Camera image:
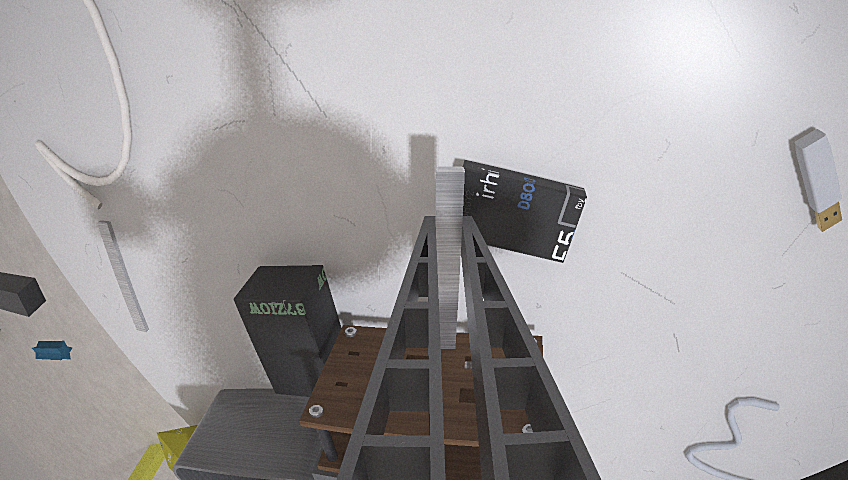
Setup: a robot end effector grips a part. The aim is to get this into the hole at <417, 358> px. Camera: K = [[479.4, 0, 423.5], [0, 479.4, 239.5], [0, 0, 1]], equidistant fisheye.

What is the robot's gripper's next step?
Swing the part's rear end 3.7° left and 3.3° away from the camera, pivoting on its tip. Roll it 9.6° clockwise, as seen from its rear end. Shift the part 11.3 mm left and 2.6 mm away from the camera. Then push it straight in.
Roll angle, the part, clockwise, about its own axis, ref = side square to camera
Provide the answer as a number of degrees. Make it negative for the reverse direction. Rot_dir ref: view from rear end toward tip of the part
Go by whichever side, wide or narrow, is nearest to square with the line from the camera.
-3.4
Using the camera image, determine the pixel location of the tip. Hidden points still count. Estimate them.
(444, 347)
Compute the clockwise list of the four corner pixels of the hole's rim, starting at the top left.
(407, 354), (430, 356), (428, 363), (405, 361)
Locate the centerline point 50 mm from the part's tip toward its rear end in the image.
(448, 245)
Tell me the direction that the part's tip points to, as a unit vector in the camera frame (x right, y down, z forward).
[0.00, 0.84, 0.55]
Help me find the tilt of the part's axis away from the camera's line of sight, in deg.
44.2°
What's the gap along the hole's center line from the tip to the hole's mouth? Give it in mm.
7.9 mm
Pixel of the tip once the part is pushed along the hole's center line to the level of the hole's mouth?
(445, 361)
